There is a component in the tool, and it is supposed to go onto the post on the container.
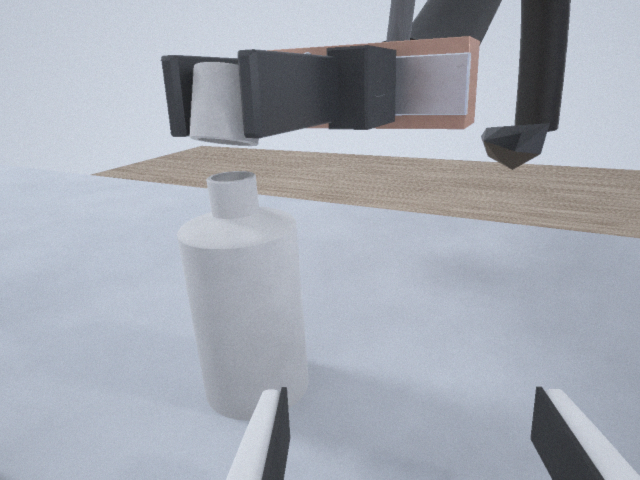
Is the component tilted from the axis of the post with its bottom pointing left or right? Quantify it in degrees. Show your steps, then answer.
Bottom at (224, 141)
20 mm back along its center line: (229, 72)
If it were straight, that would be at (215, 70)
The difference has a component of 13.8 px right
At about 3.54 px/mm, that's 13.8 / 3.54 = 3.9 mm
Its rear end leans asin(3.9 / 20) = 11° that way, so its bottom points left
So: left, 11 deg
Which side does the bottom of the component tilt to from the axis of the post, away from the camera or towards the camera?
towards
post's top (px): (231, 176)
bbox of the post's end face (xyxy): [206, 170, 255, 182]
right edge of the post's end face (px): (255, 173)
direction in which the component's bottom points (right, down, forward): [-0.09, 0.99, 0.10]
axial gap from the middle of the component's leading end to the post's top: 10.2 mm
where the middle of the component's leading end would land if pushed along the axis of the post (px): (228, 175)
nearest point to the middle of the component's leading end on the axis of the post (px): (226, 142)
